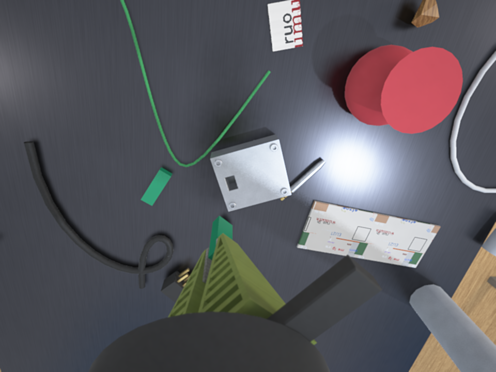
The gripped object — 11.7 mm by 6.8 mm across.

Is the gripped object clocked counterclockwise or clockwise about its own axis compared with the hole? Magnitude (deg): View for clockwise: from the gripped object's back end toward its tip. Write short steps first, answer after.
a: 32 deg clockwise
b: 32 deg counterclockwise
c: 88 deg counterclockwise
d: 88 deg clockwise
Across its tip, its midline runs from [216, 218] to [229, 228]
Matched to the hole, that would run from [220, 216] to [225, 230]
So it's rolled about 32° counterclockwise
Final answer: b
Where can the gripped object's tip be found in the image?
[222, 223]
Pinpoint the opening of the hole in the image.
[231, 183]
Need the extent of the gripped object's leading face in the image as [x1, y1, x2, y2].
[212, 215, 232, 231]
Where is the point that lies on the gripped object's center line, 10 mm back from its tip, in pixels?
[222, 232]
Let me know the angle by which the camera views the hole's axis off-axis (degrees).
23
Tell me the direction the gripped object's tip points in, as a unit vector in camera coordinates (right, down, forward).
[-0.04, -0.42, 0.91]
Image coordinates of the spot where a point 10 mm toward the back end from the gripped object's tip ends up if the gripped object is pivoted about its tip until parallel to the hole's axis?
[222, 232]
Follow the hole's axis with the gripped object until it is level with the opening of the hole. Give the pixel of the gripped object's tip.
[224, 185]
